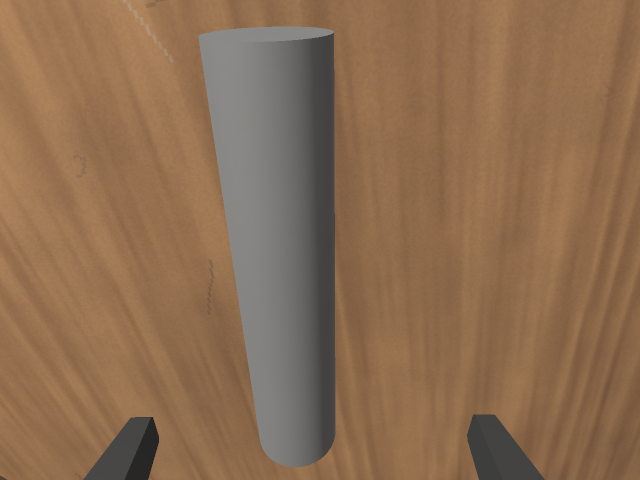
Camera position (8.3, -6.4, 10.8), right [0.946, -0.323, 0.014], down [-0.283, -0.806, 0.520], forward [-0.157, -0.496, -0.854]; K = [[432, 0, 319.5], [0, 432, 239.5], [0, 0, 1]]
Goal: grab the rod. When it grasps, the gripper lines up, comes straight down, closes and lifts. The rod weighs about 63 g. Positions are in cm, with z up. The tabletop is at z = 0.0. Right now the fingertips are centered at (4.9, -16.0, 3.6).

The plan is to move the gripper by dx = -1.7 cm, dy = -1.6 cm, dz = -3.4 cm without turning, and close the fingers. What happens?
It's held firmly, and lifts cleanly.
